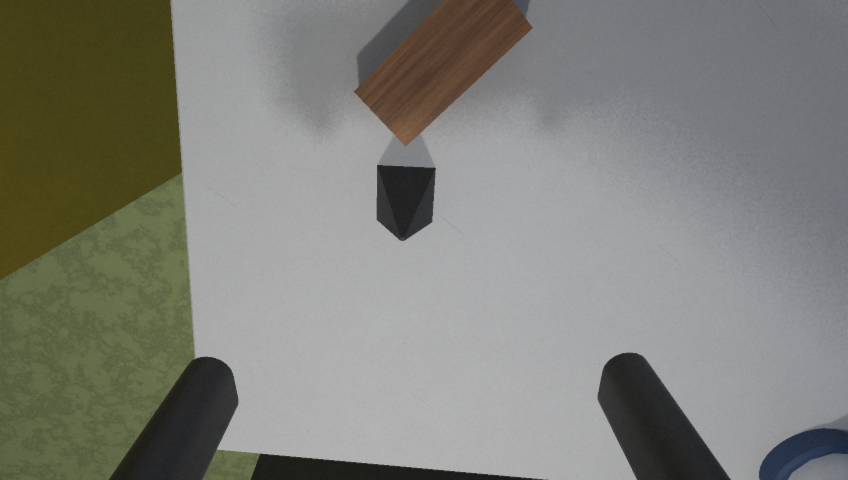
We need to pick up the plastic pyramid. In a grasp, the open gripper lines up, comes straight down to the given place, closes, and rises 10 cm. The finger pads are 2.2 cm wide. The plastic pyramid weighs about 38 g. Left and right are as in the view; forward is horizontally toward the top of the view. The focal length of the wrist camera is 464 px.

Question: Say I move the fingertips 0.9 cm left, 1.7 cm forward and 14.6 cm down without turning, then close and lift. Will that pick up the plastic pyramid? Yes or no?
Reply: No

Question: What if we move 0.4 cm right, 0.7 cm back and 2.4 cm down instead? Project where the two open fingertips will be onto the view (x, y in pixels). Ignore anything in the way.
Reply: (275, 353) and (582, 350)

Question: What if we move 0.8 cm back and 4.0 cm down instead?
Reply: (278, 328) and (557, 326)

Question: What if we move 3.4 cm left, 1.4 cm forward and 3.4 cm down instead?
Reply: (164, 286) and (472, 284)

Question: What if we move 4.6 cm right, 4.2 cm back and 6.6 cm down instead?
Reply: (404, 356) and (633, 354)

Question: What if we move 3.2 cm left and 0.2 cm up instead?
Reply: (119, 393) and (491, 389)

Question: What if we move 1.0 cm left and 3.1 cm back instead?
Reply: (219, 464) and (551, 460)
